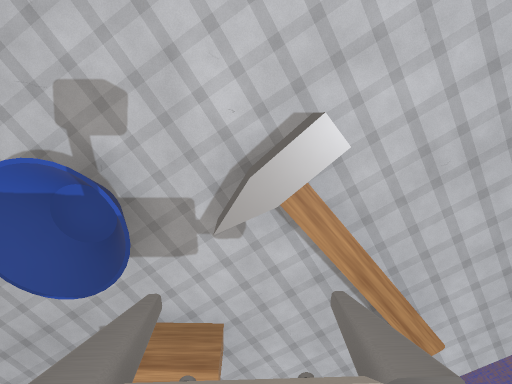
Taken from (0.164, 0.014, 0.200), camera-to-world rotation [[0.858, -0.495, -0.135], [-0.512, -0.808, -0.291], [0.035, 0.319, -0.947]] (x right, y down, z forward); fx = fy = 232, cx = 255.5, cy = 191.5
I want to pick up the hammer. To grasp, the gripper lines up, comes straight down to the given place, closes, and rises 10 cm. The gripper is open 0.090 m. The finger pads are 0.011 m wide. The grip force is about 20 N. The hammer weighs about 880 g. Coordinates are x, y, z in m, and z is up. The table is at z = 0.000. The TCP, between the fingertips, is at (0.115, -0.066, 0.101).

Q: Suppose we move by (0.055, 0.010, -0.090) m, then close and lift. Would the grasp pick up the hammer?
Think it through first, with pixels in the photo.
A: Open fingertips: (243, 184) and (347, 184)
Their height above the table: 0.011 m
Way in: a finger hits the hammer at (237, 197).
Answer: No.
